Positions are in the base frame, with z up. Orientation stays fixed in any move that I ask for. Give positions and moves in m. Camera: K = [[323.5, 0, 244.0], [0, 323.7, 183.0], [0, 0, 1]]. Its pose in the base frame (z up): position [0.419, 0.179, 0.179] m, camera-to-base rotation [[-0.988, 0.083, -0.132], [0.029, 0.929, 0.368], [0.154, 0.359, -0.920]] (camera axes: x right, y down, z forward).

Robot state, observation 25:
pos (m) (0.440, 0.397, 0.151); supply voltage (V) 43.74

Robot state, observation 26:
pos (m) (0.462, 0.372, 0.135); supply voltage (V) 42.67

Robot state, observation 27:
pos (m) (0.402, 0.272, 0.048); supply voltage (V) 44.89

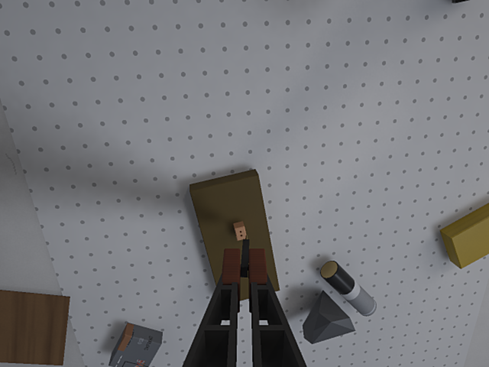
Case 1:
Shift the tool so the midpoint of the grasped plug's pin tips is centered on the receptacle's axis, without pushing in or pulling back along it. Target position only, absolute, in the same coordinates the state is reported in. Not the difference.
(0.404, 0.274, 0.048)

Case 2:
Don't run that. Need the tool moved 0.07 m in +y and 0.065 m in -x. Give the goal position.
(0.337, 0.342, 0.048)

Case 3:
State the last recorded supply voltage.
44.89 V
